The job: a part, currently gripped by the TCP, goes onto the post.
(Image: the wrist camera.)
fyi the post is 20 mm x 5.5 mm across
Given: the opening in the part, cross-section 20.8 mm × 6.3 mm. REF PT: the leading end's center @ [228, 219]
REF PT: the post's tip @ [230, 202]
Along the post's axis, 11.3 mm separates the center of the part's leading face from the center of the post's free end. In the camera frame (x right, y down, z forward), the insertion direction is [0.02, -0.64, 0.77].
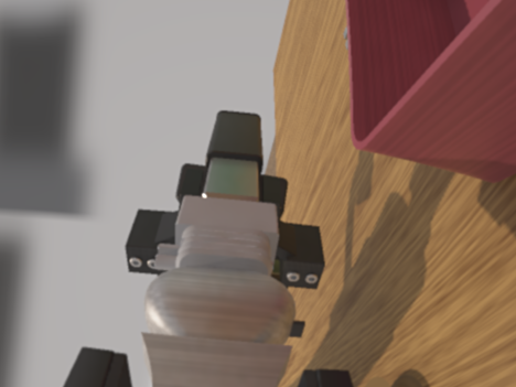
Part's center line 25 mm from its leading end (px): [223, 264]
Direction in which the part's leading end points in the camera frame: [0.02, -0.64, 0.77]
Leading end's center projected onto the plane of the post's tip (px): [229, 203]
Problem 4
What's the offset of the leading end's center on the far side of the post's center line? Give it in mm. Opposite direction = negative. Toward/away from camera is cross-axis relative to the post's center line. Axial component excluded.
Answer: +0.2
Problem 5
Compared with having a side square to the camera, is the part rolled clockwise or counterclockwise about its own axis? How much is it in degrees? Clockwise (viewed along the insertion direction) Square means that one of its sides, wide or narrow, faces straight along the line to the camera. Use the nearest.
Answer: 0.0 deg
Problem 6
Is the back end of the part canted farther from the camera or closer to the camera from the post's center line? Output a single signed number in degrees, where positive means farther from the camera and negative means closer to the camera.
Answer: 0.0
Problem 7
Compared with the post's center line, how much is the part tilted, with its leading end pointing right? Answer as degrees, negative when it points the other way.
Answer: 0.0
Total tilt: 0.0 deg
